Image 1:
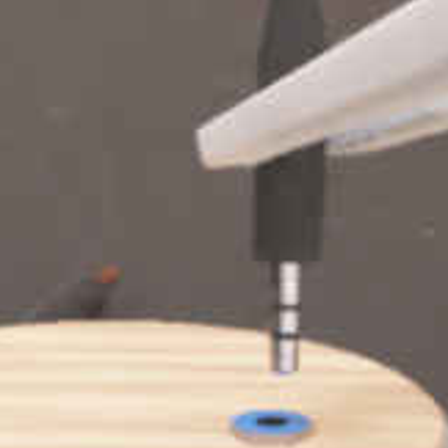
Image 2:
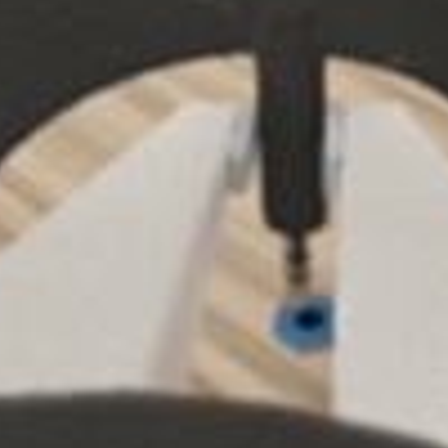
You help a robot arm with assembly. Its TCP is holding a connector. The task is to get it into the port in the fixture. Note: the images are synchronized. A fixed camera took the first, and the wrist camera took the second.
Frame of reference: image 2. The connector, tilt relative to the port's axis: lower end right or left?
Left
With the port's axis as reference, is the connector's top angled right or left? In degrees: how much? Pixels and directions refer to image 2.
Right, 5 deg
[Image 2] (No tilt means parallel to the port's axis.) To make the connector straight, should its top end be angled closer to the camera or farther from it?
It should be angled closer to the camera.
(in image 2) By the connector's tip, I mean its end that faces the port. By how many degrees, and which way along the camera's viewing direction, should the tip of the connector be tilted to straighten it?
3° away from the camera
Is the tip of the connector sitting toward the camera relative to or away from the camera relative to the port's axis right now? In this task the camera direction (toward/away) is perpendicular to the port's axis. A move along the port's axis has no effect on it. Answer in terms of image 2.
Toward
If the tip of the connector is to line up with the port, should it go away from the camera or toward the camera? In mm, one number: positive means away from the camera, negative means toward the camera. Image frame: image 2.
3
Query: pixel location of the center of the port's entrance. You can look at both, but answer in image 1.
(271, 421)
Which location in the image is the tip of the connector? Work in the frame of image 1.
(283, 372)
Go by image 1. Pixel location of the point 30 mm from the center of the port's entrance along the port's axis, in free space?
(275, 180)
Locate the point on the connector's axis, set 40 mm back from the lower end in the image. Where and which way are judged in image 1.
(294, 37)
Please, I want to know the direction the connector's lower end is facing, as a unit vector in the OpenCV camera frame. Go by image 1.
[0.00, 0.97, 0.25]
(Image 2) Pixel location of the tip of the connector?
(298, 298)
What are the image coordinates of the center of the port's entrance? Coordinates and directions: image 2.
(308, 319)
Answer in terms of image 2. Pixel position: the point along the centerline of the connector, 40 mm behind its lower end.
(290, 41)
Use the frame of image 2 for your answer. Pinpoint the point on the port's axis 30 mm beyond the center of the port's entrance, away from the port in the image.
(284, 151)
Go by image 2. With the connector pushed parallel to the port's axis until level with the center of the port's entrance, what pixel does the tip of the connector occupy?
(303, 335)
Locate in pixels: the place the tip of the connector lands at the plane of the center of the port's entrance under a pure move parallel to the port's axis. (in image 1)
(282, 428)
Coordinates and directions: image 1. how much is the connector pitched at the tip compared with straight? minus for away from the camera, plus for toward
+6°
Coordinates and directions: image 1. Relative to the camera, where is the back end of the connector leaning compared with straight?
Away from the camera
